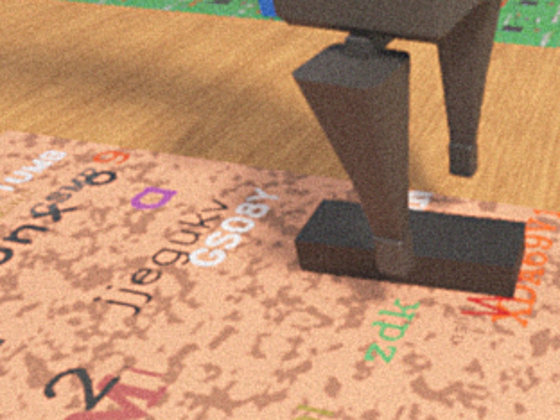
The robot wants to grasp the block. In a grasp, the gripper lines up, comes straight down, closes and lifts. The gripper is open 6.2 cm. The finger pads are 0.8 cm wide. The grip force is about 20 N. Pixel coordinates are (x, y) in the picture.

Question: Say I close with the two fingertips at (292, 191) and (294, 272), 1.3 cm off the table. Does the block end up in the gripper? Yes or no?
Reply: No
